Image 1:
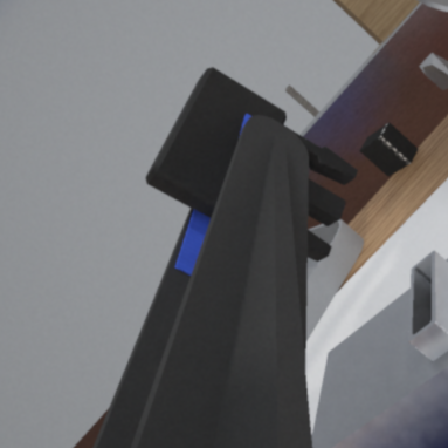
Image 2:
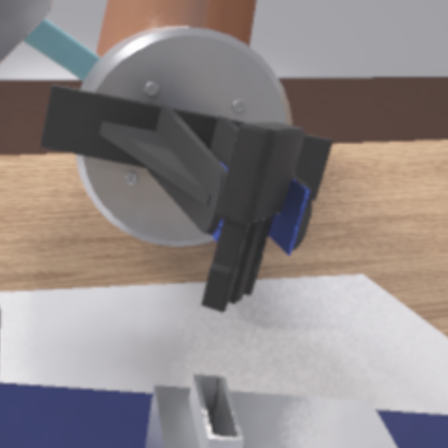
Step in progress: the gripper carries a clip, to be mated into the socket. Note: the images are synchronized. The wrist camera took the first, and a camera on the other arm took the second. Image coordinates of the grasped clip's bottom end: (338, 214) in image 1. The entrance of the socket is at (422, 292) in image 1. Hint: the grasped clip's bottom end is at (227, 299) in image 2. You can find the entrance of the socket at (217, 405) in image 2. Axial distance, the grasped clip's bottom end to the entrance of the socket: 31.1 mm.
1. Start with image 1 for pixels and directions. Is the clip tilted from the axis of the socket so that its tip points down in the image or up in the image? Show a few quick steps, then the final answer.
Tip at (338, 214)
30 mm back along its center line: (232, 153)
If it were straight, that would be at (244, 134)
The difference has a component of 22.3 px down in the image
At about 4.29 px/mm, that's 22.3 / 4.29 = 5.2 mm
Its back end leans asin(5.2 / 30) = 10° that way, so its tip points up in the image
Answer: Up
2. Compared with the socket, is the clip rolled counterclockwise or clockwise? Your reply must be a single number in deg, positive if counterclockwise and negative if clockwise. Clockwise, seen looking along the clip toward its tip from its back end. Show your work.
Across its tip, its midline runs from (322, 259) to (352, 173)
Matched to the socket, that would run from (337, 246) to (338, 186)
So it's rolled about 29° clockwise
Answer: -29
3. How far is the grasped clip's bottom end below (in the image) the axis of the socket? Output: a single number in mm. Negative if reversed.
-1.1
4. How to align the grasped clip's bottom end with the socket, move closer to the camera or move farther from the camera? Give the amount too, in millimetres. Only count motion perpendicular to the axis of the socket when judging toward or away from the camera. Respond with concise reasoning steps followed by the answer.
Image 1: tip at (338, 214), socket at (422, 292)
Image 2: tip at (227, 299), socket at (217, 405)
Let g be the gap along the axis, d the offset away from image 1's camera, and s the offset downward in image 1
s ≈ -1.1 mm
In image 1 it looks 27.4 mm out along the axis: 0.91 g + 0.42 d = 27.4
In image 2 it looks 26.8 mm out along the axis: 0.85 g - 0.4 d + 0.35 s = 26.8
Solving: g = 31.0 mm, d = -2.0 mm
Answer: Farther, 2.0 mm
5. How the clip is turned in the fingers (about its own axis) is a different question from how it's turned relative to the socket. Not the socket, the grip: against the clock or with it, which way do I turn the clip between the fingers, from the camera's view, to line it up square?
against
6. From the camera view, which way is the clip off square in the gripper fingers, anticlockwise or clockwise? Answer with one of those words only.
clockwise
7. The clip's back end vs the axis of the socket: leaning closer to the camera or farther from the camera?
Closer
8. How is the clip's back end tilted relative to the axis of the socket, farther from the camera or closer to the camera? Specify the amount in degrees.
Closer, 4°
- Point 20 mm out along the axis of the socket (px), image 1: (365, 244)
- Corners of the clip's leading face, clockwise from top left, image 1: (346, 177), (358, 169), (328, 255), (316, 262)
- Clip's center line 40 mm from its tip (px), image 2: (269, 144)
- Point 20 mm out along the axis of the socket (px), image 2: (229, 340)
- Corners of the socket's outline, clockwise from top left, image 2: (197, 376), (221, 378), (238, 437), (212, 435)
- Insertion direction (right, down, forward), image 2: [-0.06, 0.89, 0.44]
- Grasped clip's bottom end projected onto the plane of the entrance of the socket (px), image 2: (209, 402)
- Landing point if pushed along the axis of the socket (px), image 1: (427, 291)
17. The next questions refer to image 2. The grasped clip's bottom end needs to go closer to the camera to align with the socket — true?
Yes
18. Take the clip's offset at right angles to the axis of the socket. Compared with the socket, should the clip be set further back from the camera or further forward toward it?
Further forward
